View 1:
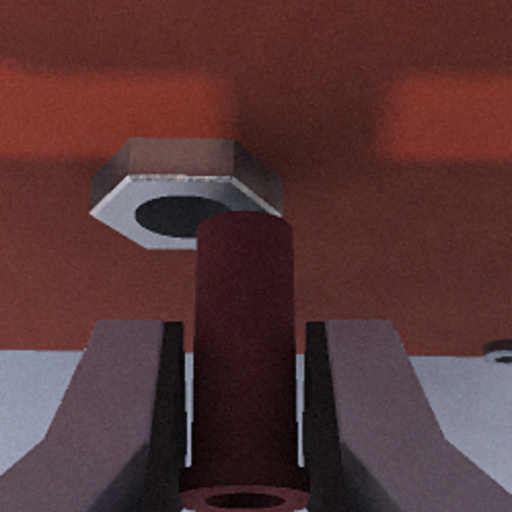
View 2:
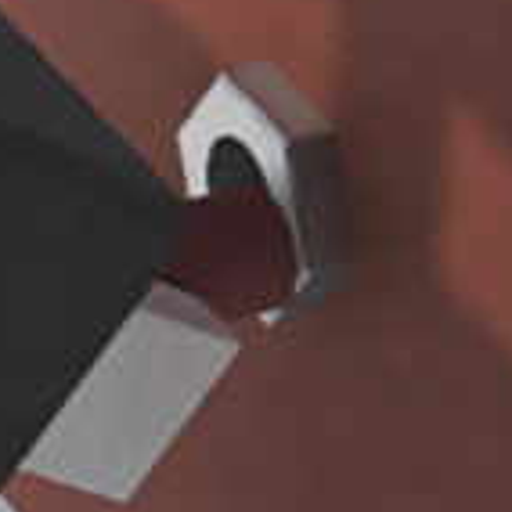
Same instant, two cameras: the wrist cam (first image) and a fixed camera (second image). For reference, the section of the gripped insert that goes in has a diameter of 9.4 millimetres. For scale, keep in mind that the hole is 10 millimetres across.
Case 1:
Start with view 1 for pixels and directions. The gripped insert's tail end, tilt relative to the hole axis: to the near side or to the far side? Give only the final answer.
Near side
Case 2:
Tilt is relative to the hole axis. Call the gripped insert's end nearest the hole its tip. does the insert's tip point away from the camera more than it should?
yes
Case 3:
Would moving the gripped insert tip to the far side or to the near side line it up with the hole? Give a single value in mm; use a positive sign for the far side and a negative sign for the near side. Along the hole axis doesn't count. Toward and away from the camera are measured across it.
1
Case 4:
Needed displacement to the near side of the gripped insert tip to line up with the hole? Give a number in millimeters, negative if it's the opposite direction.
-1
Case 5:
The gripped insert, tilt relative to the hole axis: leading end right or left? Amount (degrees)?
1° left
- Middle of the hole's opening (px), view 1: [185, 217]
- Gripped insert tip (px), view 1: [244, 232]
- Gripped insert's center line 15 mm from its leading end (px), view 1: [244, 380]
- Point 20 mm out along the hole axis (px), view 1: [176, 418]
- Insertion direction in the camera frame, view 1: [0.02, -0.91, 0.41]
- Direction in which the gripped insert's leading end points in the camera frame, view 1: [0.00, -0.90, 0.44]
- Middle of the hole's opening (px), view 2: [240, 200]
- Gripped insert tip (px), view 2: [263, 246]
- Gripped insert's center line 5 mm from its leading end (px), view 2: [203, 262]
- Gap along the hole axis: 2 mm
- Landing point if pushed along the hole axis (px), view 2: [282, 240]
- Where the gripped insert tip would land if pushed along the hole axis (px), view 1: [244, 217]
